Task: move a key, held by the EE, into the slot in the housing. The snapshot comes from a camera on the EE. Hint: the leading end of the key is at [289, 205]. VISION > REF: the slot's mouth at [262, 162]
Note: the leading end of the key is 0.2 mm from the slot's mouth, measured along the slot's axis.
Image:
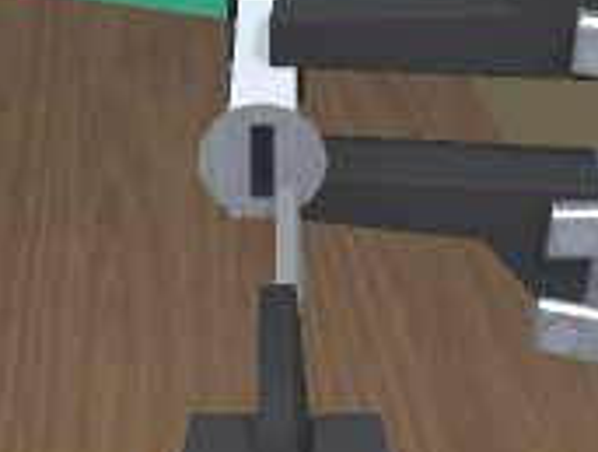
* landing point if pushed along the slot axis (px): [289, 204]
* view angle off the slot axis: 28.1°
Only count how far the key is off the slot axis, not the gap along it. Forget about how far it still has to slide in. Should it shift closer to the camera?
Yes
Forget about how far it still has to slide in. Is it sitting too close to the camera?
No
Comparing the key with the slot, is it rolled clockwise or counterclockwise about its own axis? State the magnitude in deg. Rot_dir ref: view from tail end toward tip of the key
5.4° counterclockwise
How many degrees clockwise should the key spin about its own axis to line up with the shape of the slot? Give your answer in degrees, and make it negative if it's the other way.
5.4
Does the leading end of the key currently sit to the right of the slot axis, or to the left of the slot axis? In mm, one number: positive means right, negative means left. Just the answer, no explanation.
3.3
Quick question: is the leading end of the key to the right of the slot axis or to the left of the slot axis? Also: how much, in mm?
3.3 mm right
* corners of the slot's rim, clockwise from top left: [249, 124], [274, 124], [274, 198], [250, 198]
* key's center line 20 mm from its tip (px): [289, 299]
